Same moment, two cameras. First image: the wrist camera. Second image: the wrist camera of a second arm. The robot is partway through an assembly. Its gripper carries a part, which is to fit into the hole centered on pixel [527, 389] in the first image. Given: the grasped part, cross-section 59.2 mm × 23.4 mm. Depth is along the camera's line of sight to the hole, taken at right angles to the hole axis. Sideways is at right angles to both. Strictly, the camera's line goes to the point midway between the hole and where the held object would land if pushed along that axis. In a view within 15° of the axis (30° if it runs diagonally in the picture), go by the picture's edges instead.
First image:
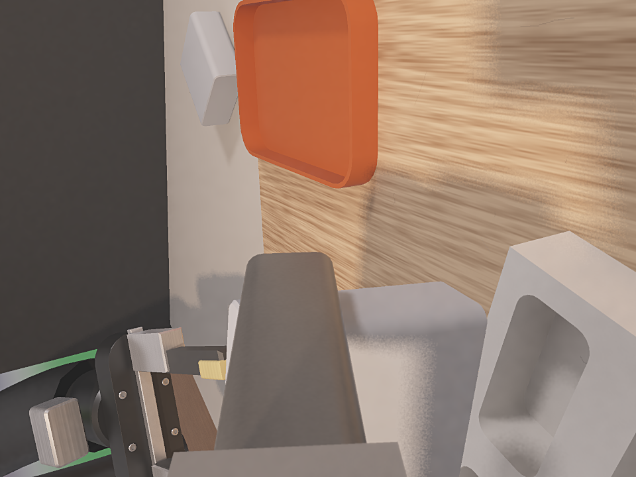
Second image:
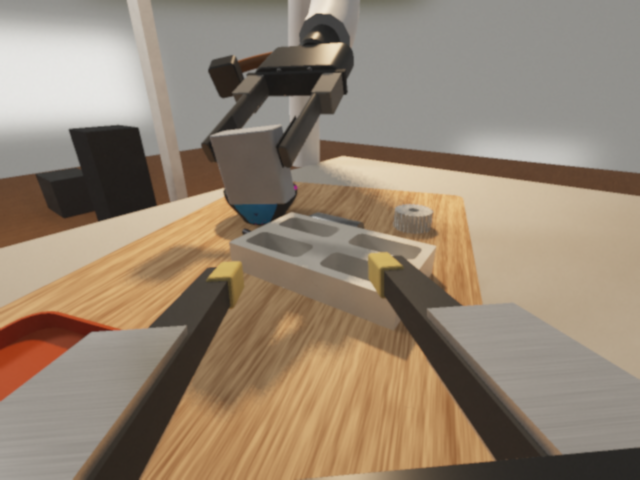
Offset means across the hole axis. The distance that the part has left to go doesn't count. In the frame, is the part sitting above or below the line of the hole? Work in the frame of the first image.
Above
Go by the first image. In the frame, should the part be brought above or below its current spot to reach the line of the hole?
Below
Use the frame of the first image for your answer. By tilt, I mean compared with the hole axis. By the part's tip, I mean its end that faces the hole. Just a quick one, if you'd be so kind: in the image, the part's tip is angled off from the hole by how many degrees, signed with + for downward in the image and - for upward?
+8°
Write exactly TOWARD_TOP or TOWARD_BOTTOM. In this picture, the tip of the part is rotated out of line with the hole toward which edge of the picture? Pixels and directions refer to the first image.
TOWARD_BOTTOM
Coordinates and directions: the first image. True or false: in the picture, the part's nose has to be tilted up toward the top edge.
True
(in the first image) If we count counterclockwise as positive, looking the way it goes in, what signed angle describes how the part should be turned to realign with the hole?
-14°
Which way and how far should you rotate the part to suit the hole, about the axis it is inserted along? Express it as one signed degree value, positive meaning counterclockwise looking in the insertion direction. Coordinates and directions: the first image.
-14°
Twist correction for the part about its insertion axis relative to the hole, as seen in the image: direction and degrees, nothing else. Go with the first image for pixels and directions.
clockwise 14°
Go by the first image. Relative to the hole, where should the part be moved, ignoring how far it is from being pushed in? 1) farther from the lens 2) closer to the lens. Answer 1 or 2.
1
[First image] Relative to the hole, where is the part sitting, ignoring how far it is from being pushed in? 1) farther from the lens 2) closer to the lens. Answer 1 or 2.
2
